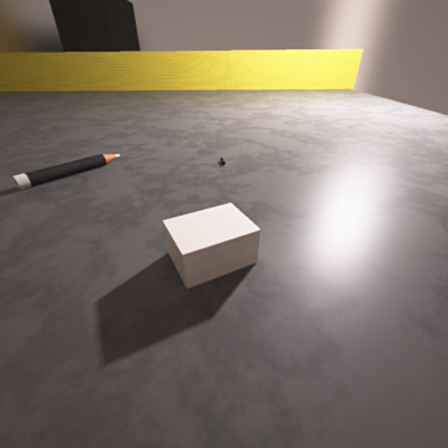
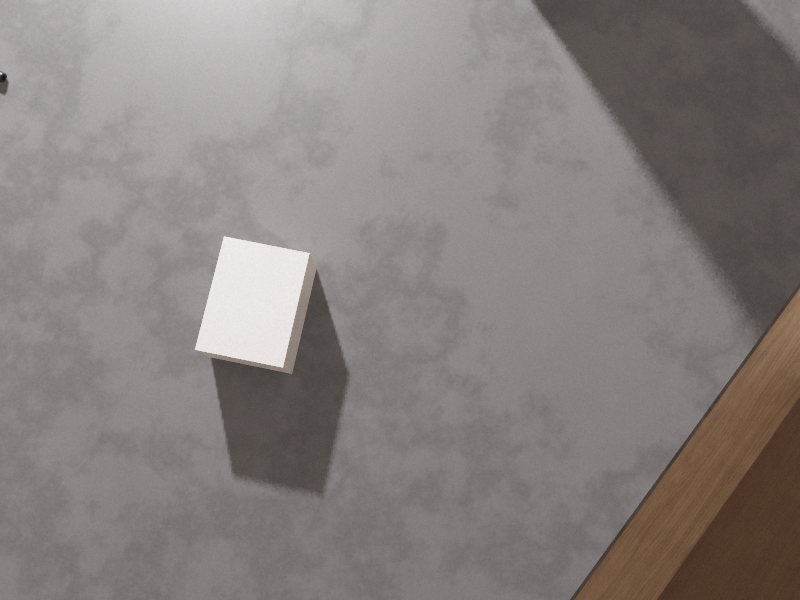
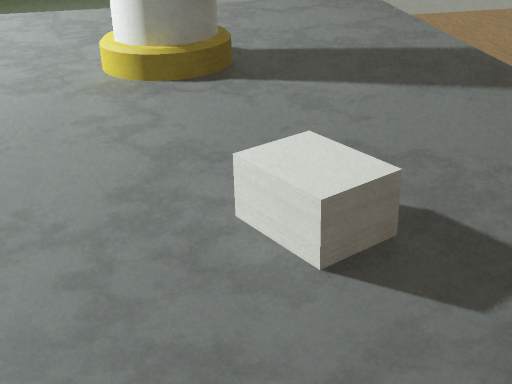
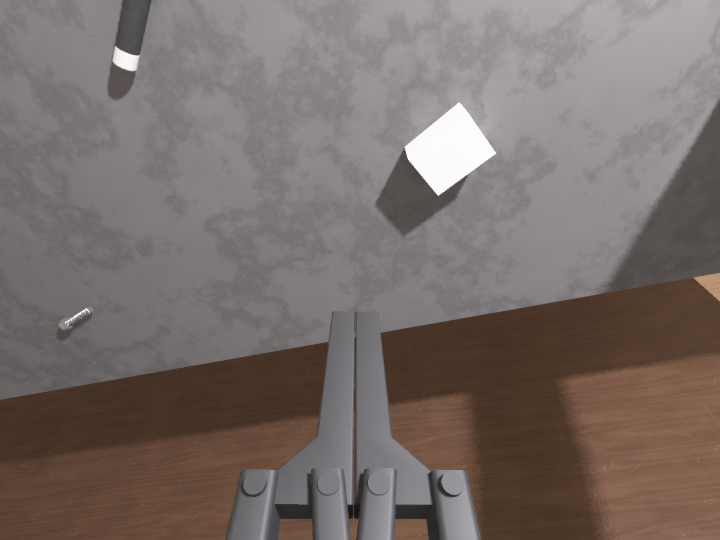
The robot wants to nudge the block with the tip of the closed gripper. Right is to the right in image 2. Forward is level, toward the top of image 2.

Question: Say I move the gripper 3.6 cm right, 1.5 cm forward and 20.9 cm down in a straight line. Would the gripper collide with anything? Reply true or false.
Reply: true
